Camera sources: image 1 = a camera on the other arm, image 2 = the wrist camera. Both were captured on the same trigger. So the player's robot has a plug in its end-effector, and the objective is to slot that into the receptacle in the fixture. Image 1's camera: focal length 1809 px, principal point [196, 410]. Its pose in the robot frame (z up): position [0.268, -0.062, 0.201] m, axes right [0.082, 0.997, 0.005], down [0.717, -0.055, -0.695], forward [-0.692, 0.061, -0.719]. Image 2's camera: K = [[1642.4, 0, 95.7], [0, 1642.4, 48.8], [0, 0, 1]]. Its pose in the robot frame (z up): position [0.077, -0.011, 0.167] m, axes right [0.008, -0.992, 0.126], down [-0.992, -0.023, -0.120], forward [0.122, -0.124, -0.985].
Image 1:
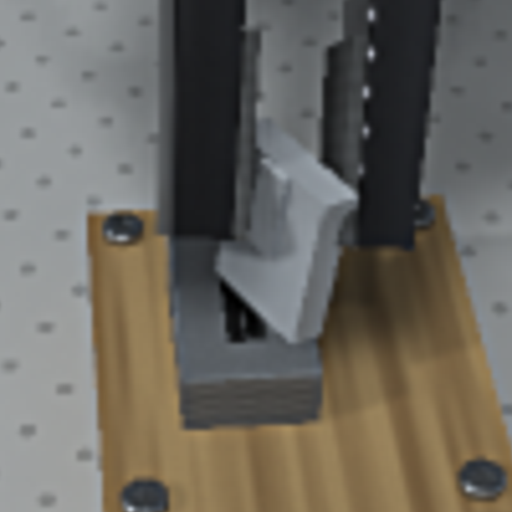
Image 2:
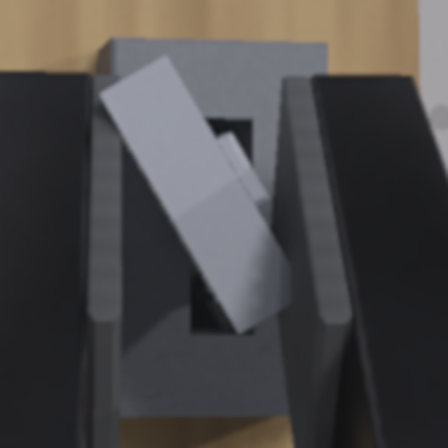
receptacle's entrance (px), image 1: [241, 296]
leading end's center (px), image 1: [267, 304]
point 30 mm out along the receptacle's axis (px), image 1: [246, 125]
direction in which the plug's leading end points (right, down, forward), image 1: [-0.13, 0.73, 0.67]
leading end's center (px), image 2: [185, 190]
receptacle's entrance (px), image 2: [221, 225]
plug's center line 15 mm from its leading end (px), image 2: [195, 192]
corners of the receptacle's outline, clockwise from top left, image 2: [189, 117], [253, 118], [253, 335], [189, 334]
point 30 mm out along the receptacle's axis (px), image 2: [310, 219]
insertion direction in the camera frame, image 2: [-0.13, 0.12, 0.98]
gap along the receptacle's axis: 0.9 mm
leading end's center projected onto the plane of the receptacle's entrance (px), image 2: [183, 190]
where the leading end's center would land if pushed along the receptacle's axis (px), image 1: [266, 309]
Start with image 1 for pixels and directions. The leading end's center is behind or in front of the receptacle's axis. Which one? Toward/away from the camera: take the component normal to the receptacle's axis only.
in front
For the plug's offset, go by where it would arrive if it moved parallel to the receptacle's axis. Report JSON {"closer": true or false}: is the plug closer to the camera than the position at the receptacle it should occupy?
{"closer": true}
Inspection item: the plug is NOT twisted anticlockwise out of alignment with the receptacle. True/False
False
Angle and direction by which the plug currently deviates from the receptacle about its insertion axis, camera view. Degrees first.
31° counterclockwise
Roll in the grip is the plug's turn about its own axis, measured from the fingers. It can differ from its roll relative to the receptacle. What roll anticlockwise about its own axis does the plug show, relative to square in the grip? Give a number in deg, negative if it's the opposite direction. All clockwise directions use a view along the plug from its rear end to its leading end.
31
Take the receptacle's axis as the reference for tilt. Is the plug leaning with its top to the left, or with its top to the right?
Top to the right
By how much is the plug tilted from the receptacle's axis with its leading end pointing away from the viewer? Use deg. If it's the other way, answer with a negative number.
-4
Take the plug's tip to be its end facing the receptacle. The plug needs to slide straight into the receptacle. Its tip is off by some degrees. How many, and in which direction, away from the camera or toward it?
4 degrees, toward the camera.
